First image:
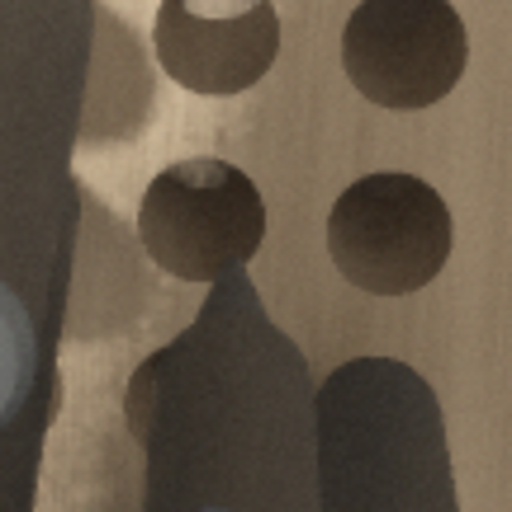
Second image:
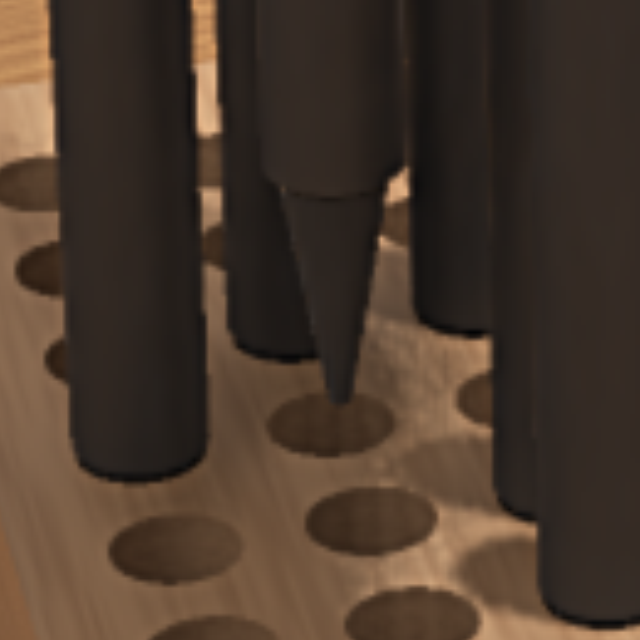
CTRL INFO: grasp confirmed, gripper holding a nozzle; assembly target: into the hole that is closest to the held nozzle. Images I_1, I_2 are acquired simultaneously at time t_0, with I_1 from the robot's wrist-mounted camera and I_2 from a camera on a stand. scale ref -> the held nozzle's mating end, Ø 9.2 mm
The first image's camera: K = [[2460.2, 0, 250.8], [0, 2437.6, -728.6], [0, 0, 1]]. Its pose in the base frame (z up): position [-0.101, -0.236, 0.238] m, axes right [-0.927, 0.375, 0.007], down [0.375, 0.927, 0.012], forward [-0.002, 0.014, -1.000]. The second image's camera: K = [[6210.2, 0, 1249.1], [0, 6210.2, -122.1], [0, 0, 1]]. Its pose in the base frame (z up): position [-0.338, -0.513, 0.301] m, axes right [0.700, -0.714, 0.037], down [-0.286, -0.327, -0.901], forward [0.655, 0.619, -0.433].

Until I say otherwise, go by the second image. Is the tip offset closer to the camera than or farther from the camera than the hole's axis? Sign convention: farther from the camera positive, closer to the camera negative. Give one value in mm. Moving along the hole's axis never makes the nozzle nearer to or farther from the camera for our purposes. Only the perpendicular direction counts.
-2
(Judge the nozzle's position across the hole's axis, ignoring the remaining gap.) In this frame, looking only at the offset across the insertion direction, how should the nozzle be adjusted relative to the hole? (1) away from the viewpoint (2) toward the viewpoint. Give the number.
1
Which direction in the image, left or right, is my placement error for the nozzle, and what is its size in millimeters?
Left, 2 mm
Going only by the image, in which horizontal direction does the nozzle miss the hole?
Leftward
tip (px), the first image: (232, 267)
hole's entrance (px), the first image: (201, 219)
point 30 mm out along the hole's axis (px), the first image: (196, 380)
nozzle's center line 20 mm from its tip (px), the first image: (232, 378)
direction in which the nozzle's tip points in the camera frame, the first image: [-0.01, 0.00, 1.00]
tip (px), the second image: (340, 399)
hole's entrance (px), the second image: (371, 520)
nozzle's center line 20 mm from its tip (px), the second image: (334, 186)
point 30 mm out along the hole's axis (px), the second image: (362, 203)
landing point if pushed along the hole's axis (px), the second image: (344, 534)
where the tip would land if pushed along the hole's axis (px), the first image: (232, 204)
